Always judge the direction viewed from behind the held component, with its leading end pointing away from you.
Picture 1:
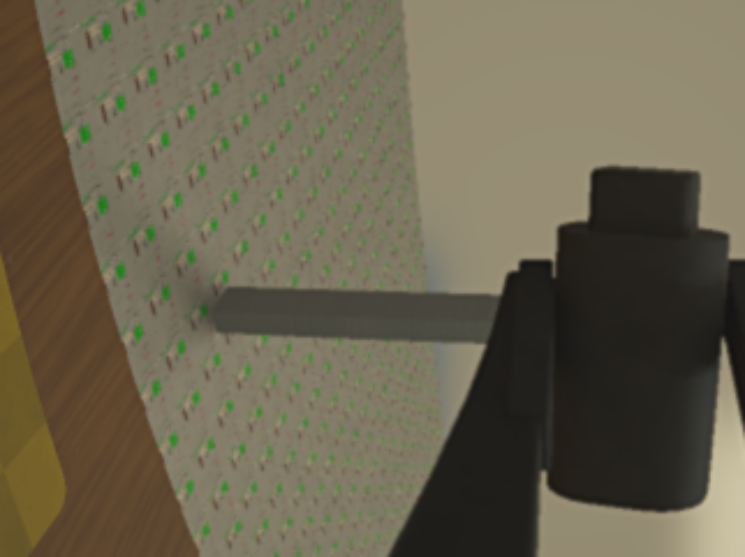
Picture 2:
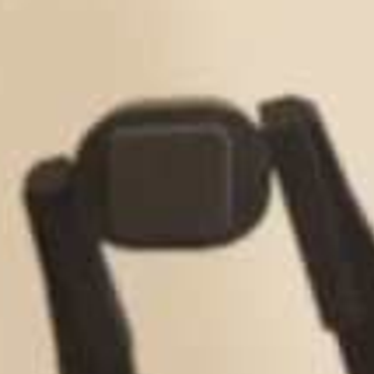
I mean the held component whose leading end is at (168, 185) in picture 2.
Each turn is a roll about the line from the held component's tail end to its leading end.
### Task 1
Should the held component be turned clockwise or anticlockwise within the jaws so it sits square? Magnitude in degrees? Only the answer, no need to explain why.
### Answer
Clockwise, 14 deg
